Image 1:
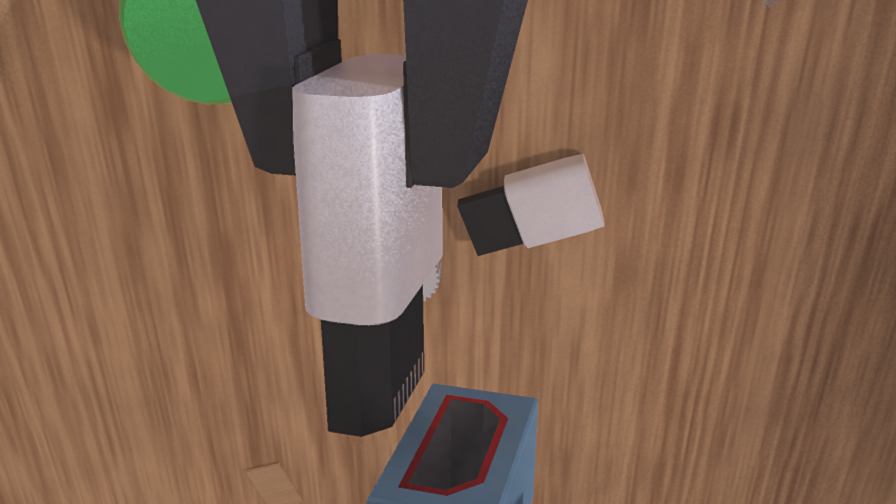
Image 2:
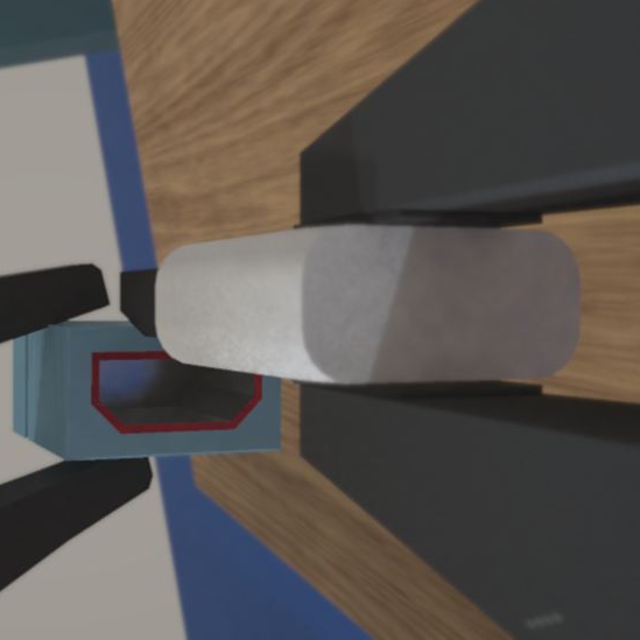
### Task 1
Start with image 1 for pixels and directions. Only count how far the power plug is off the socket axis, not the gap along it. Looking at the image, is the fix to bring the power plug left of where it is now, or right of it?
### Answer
The fix is to bring it right.
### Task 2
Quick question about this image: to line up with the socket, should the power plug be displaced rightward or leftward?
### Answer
It should be displaced rightward.
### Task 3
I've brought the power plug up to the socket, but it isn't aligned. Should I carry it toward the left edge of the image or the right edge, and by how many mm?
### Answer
The right edge, 10.9 mm
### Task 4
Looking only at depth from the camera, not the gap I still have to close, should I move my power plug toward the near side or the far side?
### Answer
Toward the near side.
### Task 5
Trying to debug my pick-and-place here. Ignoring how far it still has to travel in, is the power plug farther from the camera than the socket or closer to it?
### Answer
Farther
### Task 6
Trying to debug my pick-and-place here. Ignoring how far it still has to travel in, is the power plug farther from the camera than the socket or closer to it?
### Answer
Farther
